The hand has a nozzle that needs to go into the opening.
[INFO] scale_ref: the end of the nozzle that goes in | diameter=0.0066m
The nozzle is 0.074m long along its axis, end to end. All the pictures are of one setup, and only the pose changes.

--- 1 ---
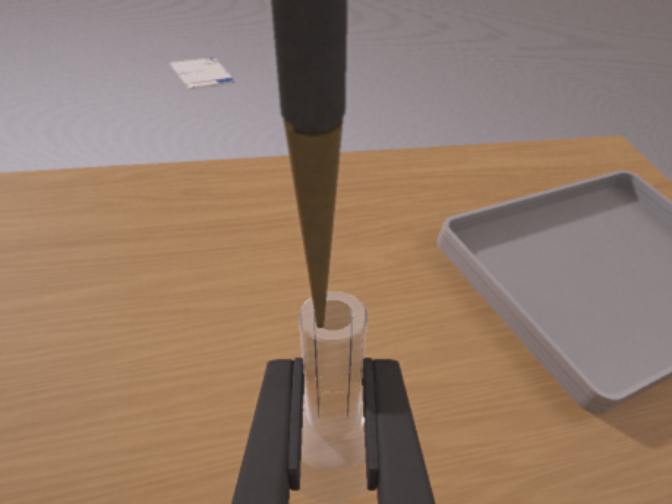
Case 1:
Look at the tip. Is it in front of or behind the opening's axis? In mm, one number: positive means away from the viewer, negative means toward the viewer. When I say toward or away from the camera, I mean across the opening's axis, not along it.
-7.5

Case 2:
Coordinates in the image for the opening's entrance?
(333, 314)

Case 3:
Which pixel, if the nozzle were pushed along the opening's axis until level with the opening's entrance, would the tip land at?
(321, 347)

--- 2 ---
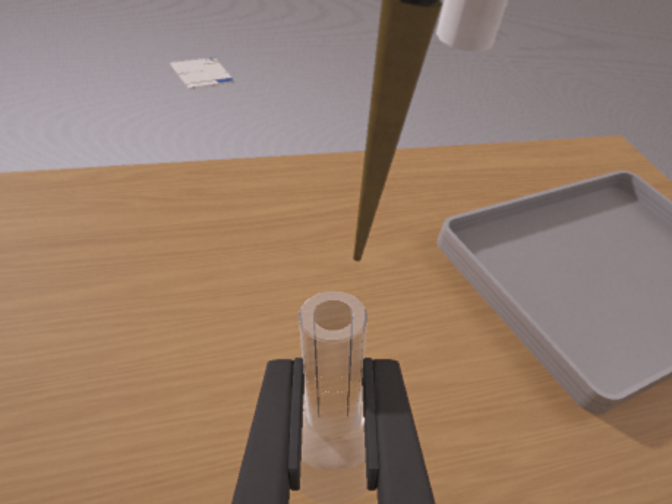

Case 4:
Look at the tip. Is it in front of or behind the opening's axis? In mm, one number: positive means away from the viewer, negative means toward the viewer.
-1.4

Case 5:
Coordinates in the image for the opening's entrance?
(333, 314)

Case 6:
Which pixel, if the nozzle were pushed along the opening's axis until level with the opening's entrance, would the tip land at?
(353, 321)

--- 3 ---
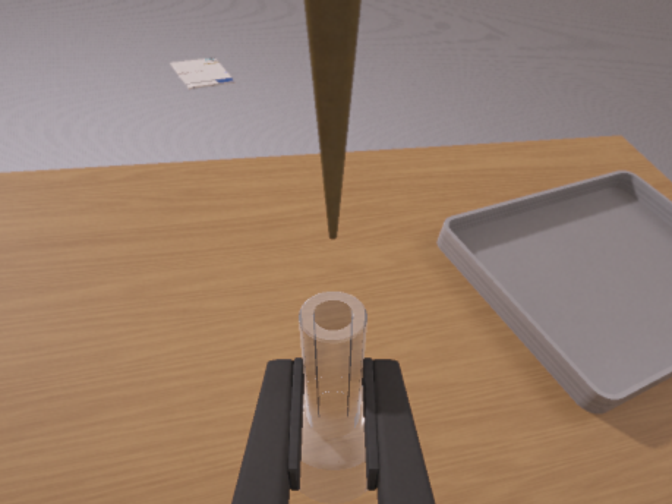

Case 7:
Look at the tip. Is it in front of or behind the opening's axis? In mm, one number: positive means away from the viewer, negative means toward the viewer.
0.0

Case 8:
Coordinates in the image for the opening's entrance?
(333, 314)

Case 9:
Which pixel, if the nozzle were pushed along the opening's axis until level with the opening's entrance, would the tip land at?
(333, 314)

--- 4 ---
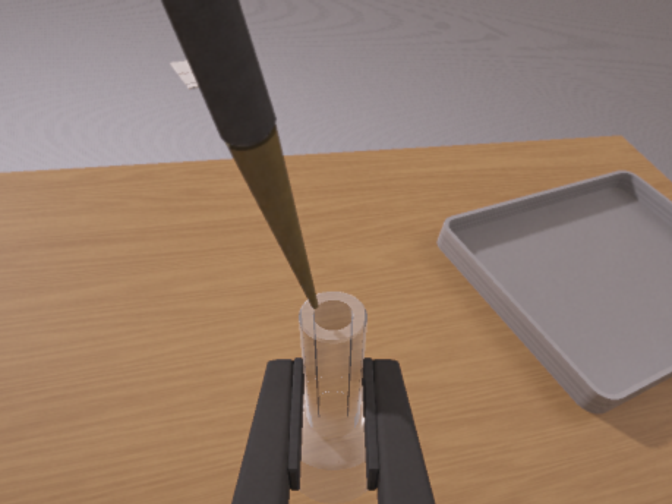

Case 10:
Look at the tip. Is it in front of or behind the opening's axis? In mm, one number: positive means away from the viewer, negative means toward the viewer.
-0.6

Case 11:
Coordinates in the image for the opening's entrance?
(333, 314)

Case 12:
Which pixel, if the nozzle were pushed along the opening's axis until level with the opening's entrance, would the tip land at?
(315, 317)

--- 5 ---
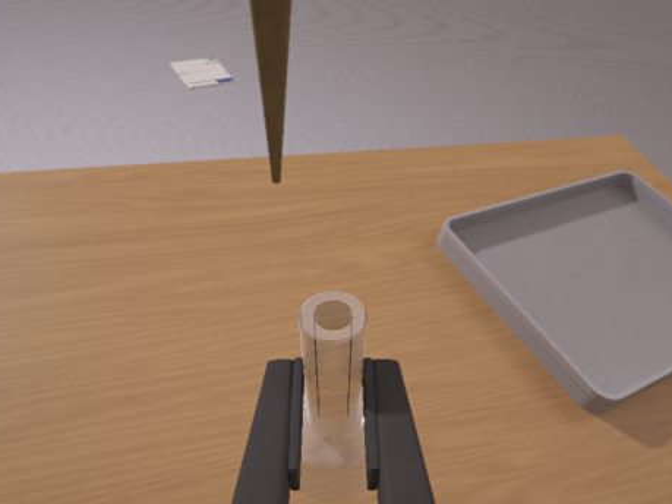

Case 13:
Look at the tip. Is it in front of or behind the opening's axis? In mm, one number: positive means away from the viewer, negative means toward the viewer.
3.8

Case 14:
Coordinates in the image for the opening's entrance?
(333, 314)

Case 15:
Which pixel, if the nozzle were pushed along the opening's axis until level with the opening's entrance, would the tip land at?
(288, 301)
